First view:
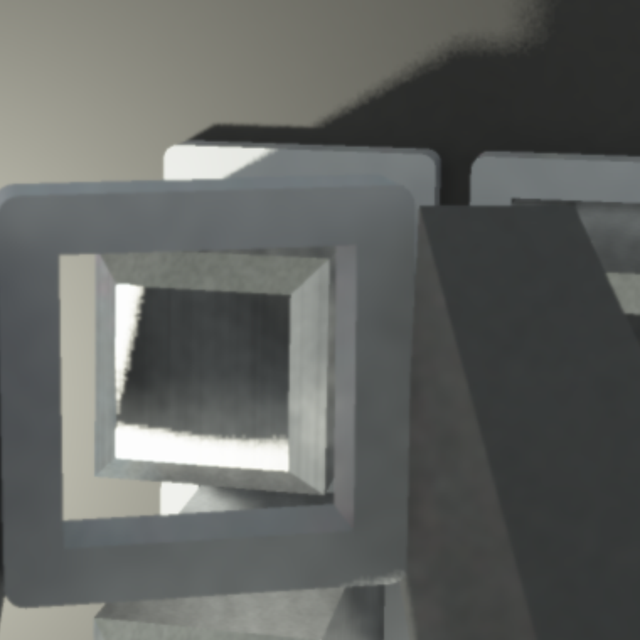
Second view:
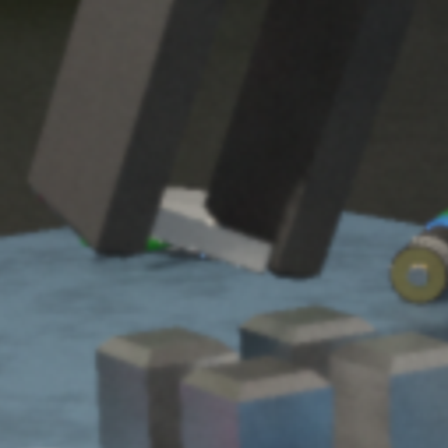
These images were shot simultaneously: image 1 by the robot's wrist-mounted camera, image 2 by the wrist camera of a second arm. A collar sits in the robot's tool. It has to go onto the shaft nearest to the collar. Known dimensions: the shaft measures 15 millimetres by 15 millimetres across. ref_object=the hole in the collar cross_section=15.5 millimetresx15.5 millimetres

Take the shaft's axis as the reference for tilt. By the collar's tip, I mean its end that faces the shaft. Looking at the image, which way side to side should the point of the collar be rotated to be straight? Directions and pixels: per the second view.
Right

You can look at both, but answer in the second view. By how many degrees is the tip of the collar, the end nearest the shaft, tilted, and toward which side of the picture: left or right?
20° to the left

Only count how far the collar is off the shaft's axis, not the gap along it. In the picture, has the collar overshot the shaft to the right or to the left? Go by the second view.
It has overshot to the right.

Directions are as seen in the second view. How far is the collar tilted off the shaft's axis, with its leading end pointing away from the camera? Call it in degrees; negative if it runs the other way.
-11

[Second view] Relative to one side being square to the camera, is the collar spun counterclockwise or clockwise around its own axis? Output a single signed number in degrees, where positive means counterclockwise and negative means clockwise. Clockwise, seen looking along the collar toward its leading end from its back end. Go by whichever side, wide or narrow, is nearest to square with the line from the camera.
+32

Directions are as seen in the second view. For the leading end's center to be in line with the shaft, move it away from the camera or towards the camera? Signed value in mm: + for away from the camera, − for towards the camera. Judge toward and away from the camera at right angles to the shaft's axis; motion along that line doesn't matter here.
-4.2

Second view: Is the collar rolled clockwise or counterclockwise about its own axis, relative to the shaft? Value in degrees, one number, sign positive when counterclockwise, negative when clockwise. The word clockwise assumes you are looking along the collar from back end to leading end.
+1

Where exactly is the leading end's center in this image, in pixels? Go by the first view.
(196, 375)

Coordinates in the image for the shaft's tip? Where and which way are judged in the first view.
(201, 377)

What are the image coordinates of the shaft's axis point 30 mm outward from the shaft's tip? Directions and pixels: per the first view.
(51, 525)

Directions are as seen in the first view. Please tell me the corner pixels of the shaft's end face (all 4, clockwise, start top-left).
(116, 285), (290, 294), (287, 470), (115, 457)

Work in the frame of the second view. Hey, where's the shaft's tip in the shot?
(165, 337)

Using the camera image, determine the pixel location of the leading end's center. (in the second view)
(166, 242)

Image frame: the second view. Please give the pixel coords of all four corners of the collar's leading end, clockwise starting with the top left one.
(68, 209), (143, 234), (266, 276), (188, 250)

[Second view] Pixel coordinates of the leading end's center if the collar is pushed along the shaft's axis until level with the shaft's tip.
(170, 331)

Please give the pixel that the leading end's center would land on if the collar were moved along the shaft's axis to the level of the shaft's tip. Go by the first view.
(245, 327)

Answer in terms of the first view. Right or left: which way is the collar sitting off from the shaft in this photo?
right

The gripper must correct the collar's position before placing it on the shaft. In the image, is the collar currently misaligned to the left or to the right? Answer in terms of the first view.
To the right

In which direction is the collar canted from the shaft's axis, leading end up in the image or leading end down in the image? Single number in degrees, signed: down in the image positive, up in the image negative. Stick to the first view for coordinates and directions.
-1
